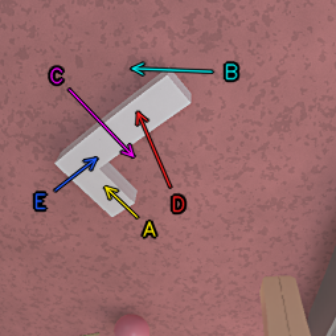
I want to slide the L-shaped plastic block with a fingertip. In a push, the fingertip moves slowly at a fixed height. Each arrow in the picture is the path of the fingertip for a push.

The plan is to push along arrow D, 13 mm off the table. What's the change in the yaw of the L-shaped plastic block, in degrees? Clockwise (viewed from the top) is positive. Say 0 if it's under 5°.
-18
